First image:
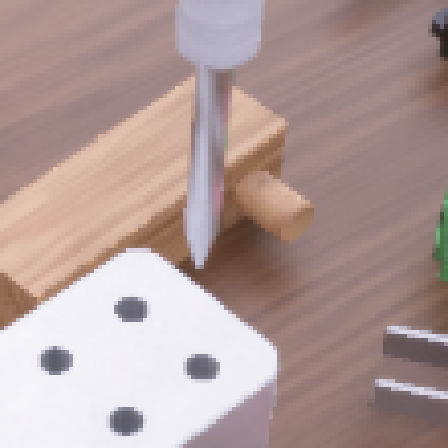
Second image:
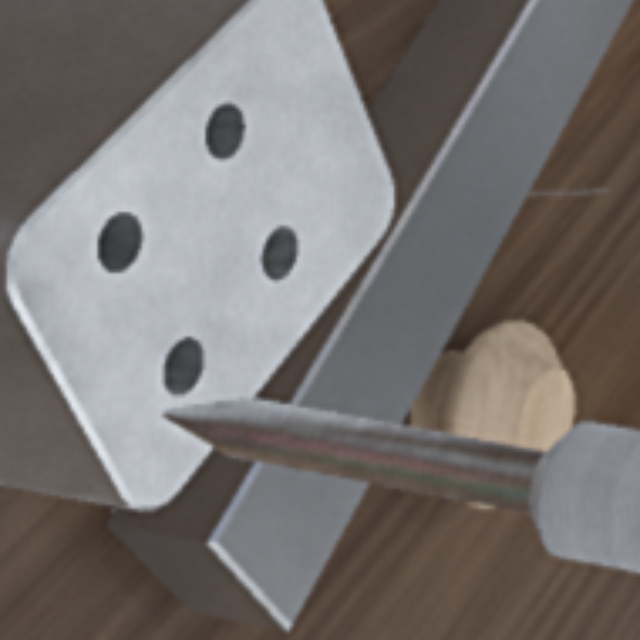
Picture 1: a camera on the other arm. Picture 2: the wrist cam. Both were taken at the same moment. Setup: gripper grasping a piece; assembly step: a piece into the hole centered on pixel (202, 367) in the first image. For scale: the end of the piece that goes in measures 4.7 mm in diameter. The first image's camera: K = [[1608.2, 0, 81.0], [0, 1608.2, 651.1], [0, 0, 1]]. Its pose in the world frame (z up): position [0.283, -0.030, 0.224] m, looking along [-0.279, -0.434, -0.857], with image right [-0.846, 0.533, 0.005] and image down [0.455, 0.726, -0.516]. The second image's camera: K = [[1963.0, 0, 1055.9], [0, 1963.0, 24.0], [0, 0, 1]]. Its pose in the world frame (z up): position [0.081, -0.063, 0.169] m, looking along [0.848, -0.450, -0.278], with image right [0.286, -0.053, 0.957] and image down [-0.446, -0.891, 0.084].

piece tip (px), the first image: (199,265)
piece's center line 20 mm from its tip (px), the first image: (208,153)
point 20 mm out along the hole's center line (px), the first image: (212,264)
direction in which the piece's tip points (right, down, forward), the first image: [0.00, 0.53, 0.85]
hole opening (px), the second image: (120,242)
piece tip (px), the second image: (165,413)
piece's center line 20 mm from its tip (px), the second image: (378,452)
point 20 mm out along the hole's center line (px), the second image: (327,271)
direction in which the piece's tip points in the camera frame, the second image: [-0.96, -0.10, 0.27]
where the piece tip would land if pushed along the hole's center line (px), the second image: (100,402)
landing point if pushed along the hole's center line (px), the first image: (196,297)
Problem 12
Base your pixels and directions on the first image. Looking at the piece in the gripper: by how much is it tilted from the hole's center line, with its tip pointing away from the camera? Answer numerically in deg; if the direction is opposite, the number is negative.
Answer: -1
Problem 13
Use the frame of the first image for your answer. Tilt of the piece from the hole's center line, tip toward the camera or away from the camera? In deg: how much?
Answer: toward, 1°
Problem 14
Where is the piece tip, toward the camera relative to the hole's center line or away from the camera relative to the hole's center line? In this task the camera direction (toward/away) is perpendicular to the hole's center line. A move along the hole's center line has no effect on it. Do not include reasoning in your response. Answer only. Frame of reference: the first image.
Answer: away
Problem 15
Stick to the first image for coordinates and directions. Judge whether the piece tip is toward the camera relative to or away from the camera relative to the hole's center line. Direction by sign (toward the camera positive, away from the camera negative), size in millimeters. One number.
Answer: -13.0
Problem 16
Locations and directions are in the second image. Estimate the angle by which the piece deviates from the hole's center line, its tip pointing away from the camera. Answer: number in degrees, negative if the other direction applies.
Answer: -1
